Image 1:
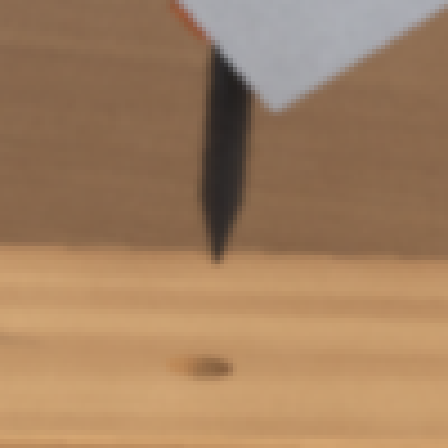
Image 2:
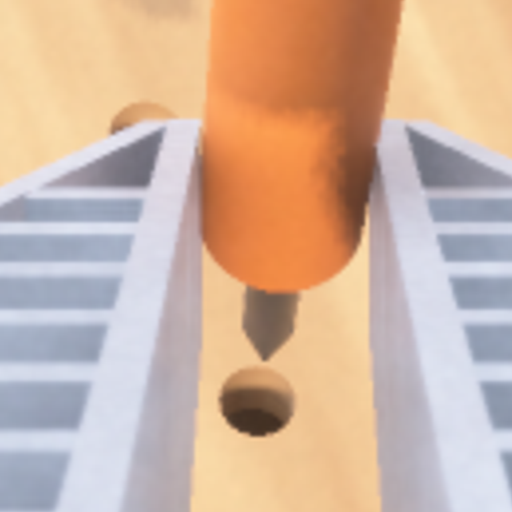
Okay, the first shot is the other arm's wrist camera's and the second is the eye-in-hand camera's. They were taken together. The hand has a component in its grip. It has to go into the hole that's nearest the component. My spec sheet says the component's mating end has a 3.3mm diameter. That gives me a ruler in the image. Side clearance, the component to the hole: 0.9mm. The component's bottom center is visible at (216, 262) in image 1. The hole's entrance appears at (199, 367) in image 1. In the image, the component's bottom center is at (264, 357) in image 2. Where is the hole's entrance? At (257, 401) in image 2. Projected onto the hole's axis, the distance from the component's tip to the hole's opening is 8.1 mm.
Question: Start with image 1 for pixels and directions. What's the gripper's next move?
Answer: Shift the component 0.7 mm to the left. Then guide it straight in.
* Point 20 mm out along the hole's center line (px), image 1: (220, 103)
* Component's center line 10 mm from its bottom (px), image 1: (227, 129)
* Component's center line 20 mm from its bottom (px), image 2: (282, 207)
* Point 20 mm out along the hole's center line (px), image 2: (274, 262)
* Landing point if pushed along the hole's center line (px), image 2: (258, 410)
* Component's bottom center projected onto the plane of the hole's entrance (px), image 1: (208, 368)
